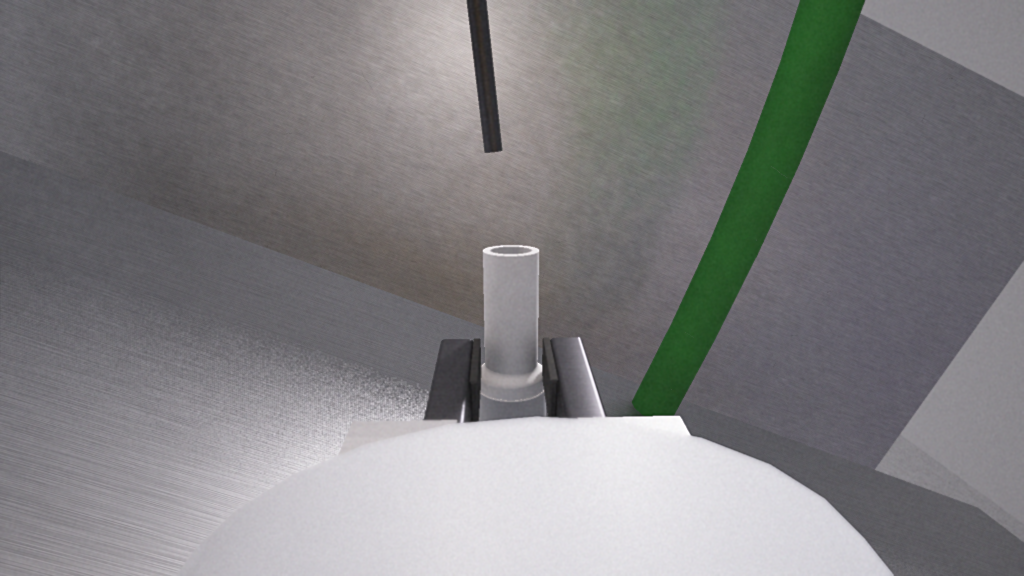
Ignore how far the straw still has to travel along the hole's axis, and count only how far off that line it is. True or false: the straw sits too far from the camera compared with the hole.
True
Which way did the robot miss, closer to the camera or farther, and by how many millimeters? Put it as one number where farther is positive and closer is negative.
+4 mm
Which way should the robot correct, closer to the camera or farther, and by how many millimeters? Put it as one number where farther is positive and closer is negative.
-4 mm
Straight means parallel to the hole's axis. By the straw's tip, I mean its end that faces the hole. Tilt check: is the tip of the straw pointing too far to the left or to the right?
right
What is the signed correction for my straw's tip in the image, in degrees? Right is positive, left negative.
-6°
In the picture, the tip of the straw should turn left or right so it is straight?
left
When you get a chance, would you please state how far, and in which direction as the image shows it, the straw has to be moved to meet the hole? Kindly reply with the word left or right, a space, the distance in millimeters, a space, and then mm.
right 4 mm
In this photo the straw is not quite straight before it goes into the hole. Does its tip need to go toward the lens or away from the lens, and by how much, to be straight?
Toward the lens, 5°
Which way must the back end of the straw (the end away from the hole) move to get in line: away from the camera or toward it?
Away from the camera
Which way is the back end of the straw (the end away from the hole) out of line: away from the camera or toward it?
Toward it
